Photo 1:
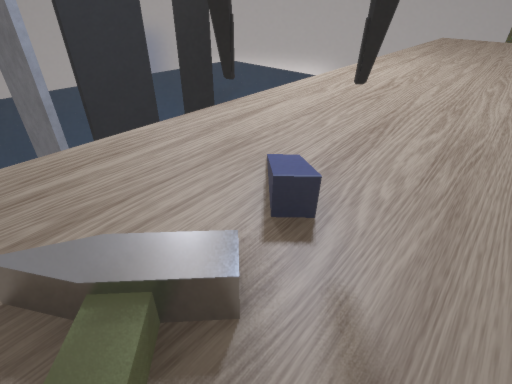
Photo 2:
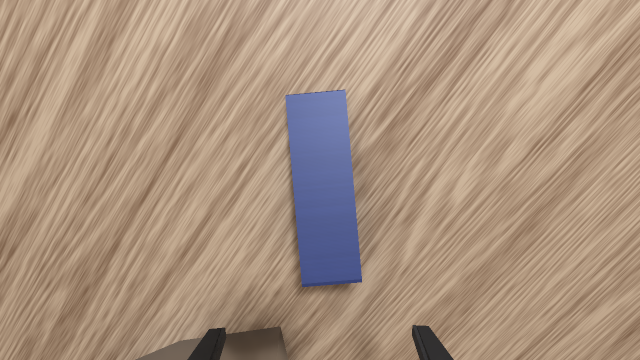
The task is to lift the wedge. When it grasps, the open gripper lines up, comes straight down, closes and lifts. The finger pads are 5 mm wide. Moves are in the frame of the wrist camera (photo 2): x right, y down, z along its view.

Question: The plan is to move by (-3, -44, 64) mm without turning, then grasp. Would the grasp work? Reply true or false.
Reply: true

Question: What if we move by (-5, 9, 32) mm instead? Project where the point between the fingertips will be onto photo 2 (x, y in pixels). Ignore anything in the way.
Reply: (308, 324)

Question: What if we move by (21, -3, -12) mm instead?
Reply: (378, 334)

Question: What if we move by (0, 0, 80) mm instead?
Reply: (319, 279)

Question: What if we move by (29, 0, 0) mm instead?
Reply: (393, 331)

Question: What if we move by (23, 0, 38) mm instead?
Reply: (366, 301)

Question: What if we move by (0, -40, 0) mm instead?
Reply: (319, 228)
